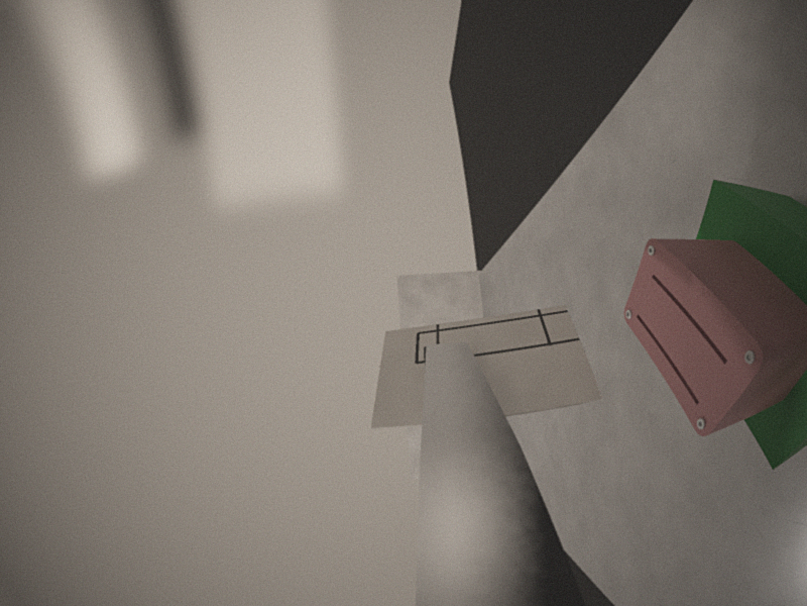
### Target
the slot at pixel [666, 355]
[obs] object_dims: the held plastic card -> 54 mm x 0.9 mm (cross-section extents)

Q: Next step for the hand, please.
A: Tilt the held plastic card's rear end 2.2° toward the top of the picture and 12.5° nearer to the camera, pivoting on its tip. Shift the held plastic card 9 mm toward the bottom of the picture and 7 mm nearer to the camera. Then slide it straight in.
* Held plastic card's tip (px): [582, 346]
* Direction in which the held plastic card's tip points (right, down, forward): [0.97, -0.15, -0.19]
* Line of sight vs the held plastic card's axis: 74.0°
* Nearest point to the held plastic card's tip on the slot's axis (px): [593, 368]
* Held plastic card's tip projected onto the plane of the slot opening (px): [653, 336]
